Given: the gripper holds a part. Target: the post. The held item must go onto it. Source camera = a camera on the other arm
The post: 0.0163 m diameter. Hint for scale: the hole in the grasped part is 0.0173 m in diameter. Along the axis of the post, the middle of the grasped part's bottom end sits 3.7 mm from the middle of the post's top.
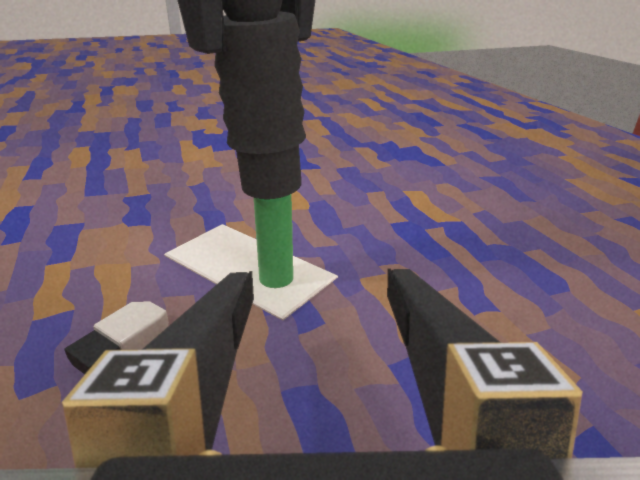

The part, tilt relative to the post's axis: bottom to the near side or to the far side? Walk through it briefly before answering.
Bottom at x=271, y=185
50 mm back along its center line: x=258, y=61
If it were straight, that would be at x=266, y=60
The difference has a component of 1.0 px to the near side
At about 0.54 px/mm, that's 1.0 / 0.54 = 1.9 mm
Its rear end leans asin(1.9 / 50) = 2° that way, so its bottom points to the far side
Final answer: far side
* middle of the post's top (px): x=272, y=192
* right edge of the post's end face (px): x=291, y=192
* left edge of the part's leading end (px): x=241, y=187
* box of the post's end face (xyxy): [253, 184, 291, 201]
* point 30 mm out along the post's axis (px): x=269, y=123
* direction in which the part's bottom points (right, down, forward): [0.04, 0.83, 0.55]
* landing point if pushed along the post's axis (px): x=272, y=193
